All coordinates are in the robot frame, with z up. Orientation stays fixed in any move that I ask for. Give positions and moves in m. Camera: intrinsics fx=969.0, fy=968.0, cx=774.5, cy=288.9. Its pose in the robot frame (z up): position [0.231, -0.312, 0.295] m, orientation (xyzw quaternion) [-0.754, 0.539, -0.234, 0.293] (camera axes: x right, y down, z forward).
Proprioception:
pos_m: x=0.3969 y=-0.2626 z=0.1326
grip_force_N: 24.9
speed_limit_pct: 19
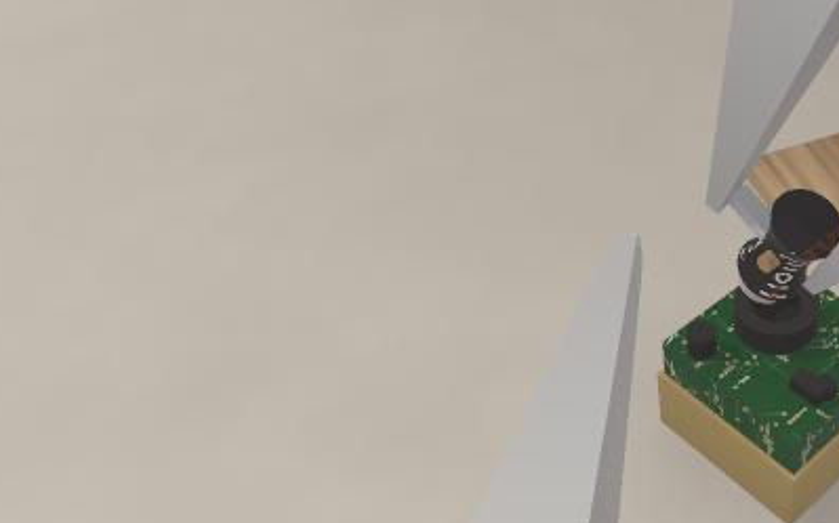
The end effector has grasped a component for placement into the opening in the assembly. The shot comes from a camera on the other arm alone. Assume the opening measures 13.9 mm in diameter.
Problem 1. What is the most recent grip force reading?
24.9 N
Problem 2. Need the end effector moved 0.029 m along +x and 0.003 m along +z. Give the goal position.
x=0.4259 y=-0.2626 z=0.1356
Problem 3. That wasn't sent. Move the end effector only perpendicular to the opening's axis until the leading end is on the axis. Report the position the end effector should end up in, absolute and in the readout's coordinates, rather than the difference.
x=0.4050 y=-0.2645 z=0.1326
